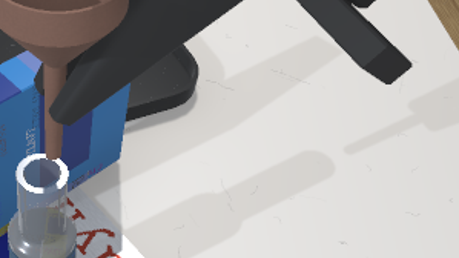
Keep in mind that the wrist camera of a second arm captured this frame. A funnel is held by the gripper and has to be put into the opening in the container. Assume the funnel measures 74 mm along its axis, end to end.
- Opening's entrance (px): (42, 173)

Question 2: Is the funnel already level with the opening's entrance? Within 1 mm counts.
No

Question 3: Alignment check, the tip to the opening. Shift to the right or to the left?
Left

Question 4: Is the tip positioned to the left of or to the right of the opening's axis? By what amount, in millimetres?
Right, 4 mm
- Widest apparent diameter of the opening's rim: 38 px
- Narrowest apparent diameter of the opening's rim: 30 px
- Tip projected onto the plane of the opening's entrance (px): (53, 171)

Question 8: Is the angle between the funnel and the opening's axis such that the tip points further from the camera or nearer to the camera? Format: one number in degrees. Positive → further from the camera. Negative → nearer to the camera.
3

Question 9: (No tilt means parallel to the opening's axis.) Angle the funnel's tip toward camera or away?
toward
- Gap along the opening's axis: 9 mm
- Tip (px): (53, 153)
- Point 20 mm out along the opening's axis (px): (42, 133)
